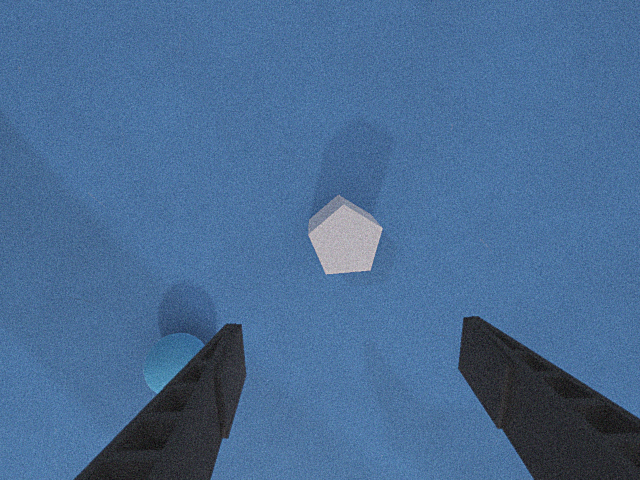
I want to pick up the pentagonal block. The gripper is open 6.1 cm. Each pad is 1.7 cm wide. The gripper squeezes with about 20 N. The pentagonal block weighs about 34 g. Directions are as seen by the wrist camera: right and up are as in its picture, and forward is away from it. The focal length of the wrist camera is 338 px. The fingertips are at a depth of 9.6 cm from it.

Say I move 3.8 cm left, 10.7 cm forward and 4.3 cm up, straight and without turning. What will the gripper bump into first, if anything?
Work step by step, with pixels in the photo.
Path of the gripper's tip: (352, 346) to (271, 218)
Height above the table: 12.5 cm to 0.9 cm
After 9.3 cm, a finger hits the pentagonal block at (340, 218).
Answer: The pentagonal block
